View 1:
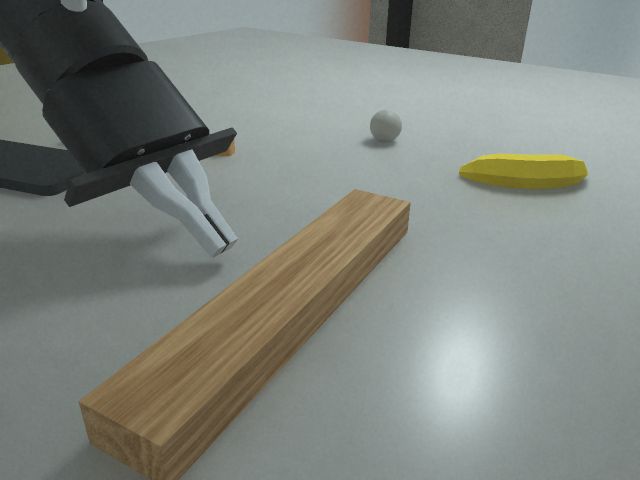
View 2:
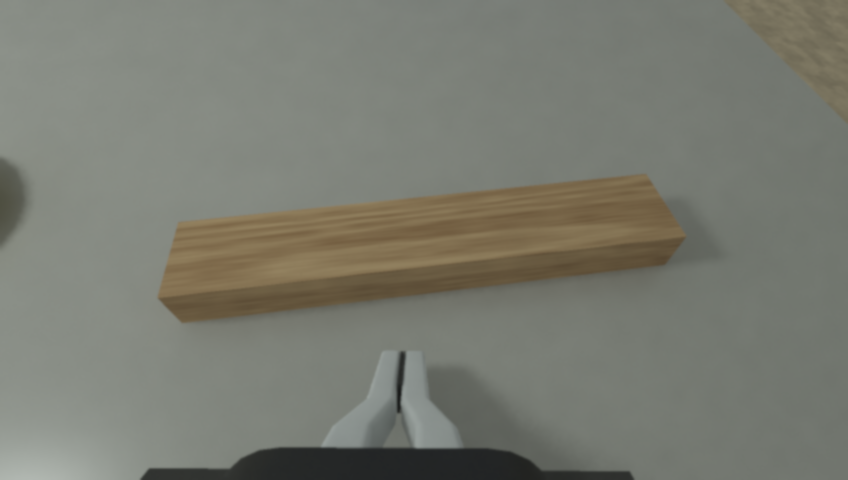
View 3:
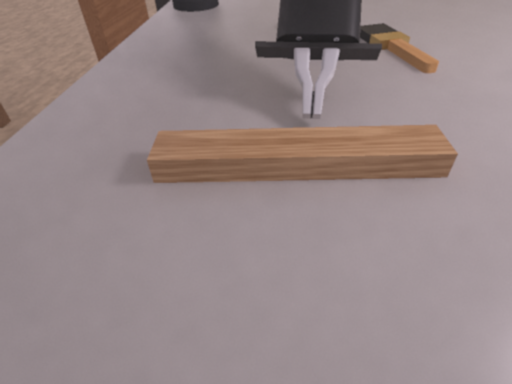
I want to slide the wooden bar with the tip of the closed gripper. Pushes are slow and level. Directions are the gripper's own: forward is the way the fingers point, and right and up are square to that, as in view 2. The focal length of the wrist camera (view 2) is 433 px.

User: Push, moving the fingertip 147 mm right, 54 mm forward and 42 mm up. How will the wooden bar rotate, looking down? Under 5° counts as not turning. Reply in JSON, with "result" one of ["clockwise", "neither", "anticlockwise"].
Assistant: {"result": "neither"}
